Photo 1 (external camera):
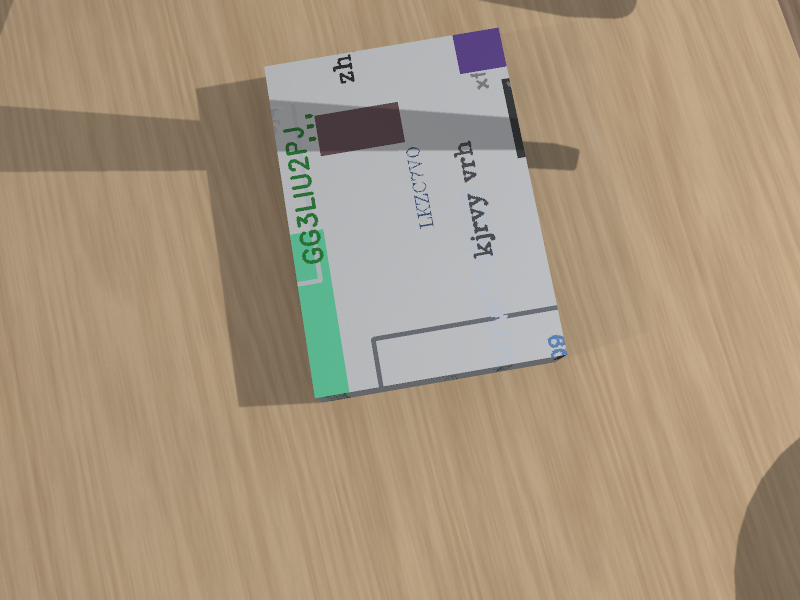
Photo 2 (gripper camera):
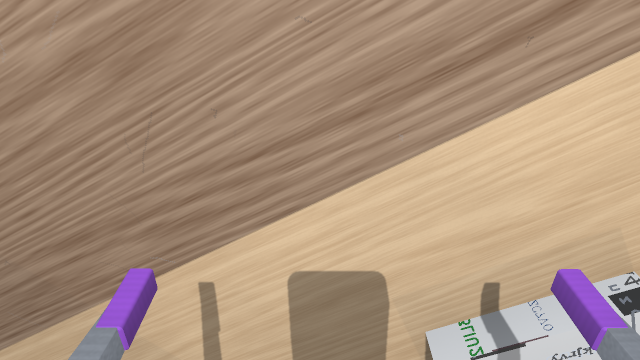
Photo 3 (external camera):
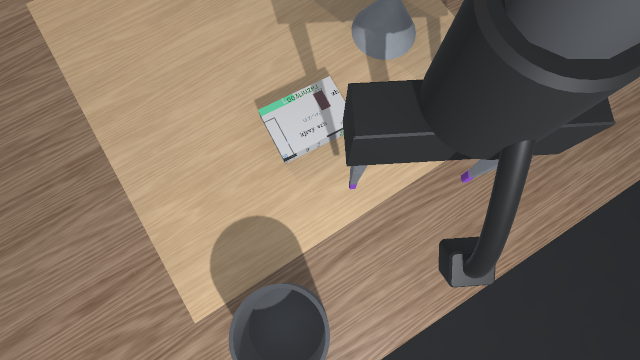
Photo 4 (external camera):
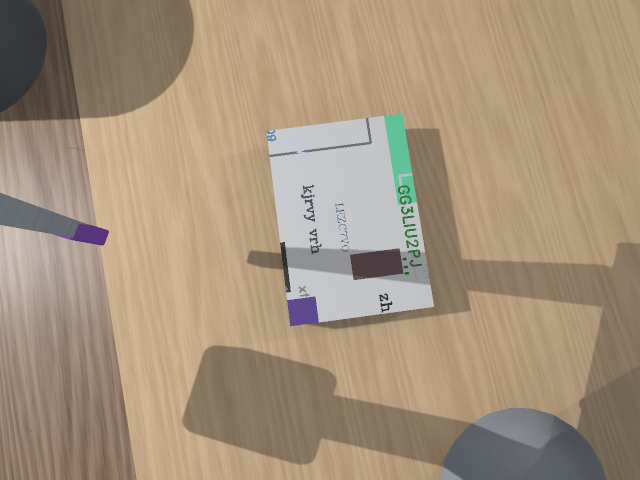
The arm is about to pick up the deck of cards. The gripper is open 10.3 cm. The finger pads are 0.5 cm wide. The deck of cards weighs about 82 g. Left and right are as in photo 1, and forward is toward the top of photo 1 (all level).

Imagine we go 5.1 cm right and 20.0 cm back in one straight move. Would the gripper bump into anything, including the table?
Yes.
